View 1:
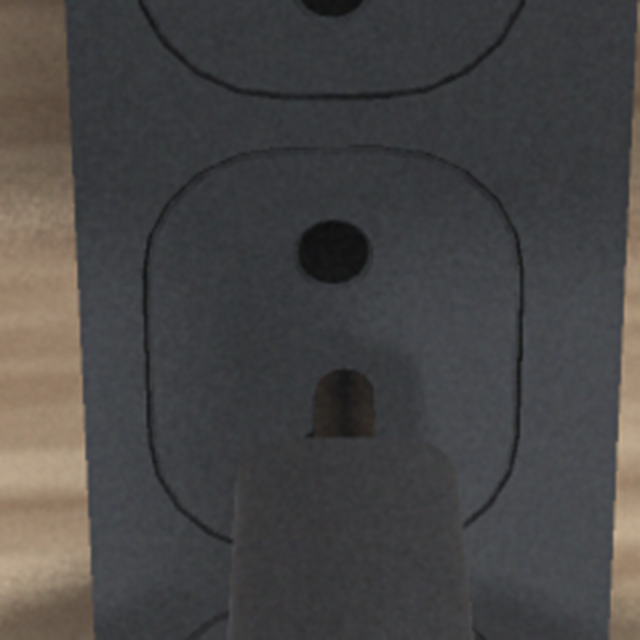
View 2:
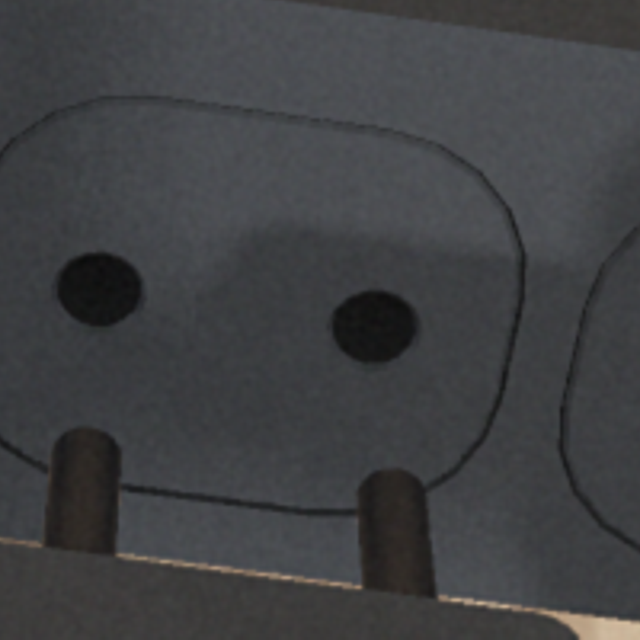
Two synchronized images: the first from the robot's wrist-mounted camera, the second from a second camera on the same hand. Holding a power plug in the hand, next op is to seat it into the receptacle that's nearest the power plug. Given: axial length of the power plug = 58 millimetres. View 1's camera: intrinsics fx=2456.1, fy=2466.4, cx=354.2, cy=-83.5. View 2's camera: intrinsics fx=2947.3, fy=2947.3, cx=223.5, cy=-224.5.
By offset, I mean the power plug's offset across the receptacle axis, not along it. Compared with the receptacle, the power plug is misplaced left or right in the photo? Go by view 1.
Right
